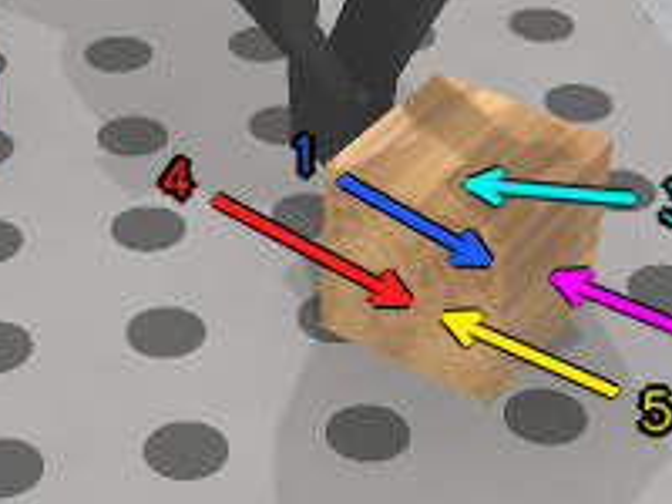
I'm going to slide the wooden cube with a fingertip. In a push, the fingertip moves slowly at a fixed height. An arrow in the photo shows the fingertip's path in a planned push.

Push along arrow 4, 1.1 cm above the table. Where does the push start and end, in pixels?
From [217, 200] to [404, 300]

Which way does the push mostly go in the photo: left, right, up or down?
right

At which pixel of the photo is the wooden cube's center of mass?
[463, 235]

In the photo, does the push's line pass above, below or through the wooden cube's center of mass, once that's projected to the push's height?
Below it

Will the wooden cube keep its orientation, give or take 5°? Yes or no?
No
